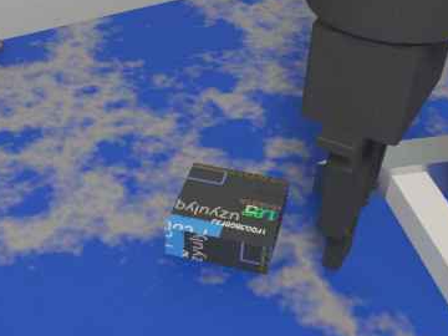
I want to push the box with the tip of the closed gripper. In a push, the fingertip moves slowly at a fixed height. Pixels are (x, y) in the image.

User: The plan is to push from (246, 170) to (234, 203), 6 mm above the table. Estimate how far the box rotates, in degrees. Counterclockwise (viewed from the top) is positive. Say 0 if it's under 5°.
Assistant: 0
